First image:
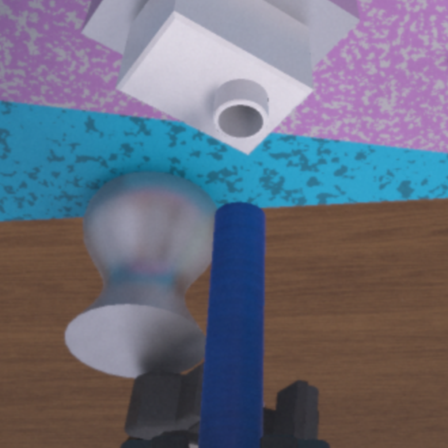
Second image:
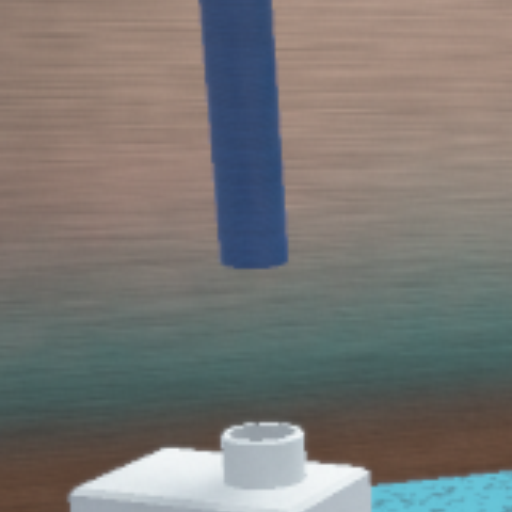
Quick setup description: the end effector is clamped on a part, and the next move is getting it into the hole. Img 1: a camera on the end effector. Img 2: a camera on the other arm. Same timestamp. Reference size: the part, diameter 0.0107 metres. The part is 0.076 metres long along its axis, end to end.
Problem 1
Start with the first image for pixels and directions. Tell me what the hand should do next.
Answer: Tilt the part's back end 5 deg nearer to the camera, pivoting on its tip. Move the part 0.5 mm to the left and 0.6 mm nearer to the camera. Then slide it straight in.
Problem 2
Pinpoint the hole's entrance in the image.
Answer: [240, 121]
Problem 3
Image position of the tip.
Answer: [240, 216]
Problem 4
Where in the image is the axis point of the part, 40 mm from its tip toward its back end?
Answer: [231, 410]
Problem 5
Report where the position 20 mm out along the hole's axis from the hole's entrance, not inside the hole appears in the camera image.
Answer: [238, 183]
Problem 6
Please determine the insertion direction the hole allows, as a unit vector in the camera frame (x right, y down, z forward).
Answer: [0.01, -0.67, 0.74]
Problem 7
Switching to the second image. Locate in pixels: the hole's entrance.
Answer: [262, 432]
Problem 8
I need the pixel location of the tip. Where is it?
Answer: [254, 260]
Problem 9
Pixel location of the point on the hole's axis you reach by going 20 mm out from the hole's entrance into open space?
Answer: [254, 313]
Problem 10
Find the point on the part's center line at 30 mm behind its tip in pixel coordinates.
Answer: [240, 68]
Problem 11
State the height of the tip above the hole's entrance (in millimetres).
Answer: 28.6 mm
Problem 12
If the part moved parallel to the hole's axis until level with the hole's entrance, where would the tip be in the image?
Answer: [265, 433]
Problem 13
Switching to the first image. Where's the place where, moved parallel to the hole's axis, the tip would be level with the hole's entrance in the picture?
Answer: [242, 123]
